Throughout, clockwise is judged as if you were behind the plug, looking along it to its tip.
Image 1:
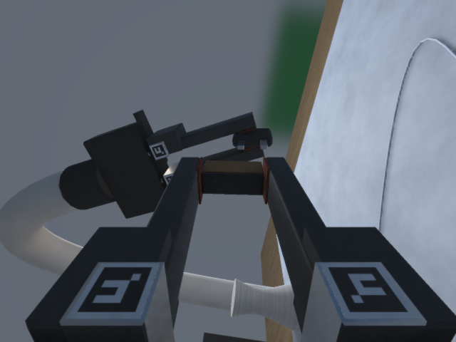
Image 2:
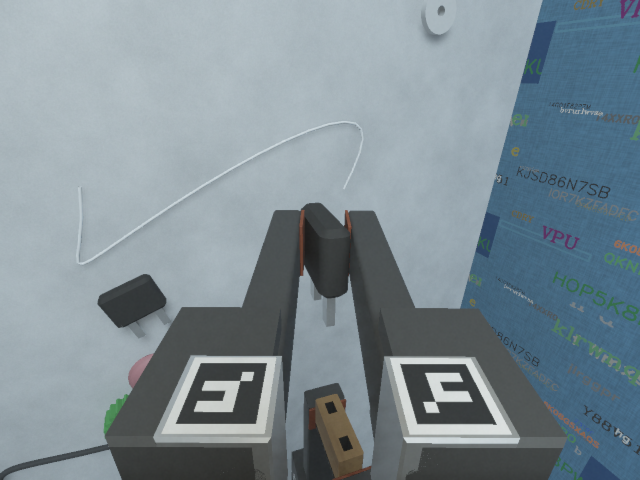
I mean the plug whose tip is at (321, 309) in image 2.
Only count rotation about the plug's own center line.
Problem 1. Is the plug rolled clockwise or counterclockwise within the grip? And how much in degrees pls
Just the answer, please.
16° counterclockwise
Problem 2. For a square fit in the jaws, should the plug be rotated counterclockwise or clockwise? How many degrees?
16° clockwise
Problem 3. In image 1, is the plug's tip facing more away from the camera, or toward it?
toward
